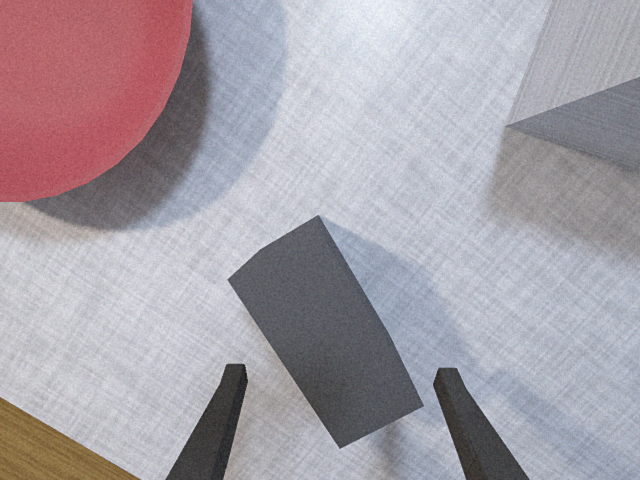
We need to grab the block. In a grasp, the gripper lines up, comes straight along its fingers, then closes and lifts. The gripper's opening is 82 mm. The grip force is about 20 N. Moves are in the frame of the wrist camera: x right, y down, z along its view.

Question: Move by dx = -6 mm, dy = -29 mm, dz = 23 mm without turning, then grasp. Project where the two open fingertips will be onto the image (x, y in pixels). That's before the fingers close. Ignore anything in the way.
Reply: (245, 295) and (404, 298)

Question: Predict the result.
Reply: It's held firmly, and lifts cleanly.
